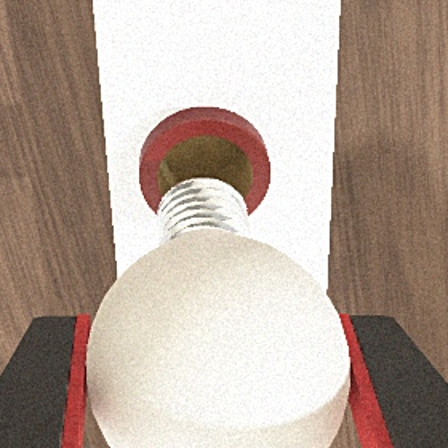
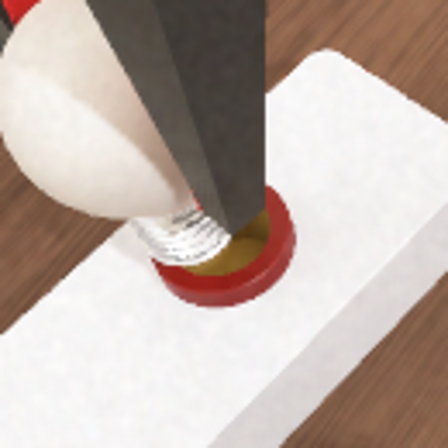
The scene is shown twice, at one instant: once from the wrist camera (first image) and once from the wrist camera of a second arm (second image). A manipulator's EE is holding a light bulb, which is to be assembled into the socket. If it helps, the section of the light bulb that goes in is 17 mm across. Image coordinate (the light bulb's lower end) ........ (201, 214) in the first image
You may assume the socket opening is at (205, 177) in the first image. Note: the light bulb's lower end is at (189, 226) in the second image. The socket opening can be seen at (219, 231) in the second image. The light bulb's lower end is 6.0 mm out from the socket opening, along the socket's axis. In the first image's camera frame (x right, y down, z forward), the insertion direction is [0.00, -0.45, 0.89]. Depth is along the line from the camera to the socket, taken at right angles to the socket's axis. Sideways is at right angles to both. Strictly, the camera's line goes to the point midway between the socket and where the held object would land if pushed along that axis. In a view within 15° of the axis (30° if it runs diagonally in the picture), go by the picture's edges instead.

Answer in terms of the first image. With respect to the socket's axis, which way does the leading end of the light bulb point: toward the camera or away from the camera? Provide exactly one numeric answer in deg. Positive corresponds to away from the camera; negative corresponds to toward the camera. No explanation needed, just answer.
-0.9
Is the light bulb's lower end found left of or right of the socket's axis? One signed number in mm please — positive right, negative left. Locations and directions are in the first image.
-1.5
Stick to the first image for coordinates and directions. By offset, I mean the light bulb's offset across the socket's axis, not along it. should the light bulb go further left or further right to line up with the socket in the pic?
further right
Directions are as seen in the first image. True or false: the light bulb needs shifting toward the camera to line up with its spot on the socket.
True
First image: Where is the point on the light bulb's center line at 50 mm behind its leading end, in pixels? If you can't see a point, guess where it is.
(222, 424)
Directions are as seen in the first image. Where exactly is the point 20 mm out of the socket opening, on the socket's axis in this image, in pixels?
(212, 237)
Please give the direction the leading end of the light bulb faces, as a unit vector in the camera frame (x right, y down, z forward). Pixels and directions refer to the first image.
[0.00, -0.47, 0.89]
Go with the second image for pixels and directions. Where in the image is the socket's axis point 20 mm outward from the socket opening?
(192, 169)
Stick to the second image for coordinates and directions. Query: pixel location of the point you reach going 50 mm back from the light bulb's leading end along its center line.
(104, 52)
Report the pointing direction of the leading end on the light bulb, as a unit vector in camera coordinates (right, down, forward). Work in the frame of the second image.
[0.04, 0.56, 0.83]
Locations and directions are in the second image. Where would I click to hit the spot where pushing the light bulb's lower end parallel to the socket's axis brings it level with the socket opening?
(197, 244)
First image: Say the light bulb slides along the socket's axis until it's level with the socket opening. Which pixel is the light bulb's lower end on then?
(199, 196)
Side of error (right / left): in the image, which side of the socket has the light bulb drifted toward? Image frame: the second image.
Left
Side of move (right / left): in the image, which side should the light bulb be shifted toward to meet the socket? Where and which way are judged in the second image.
Right
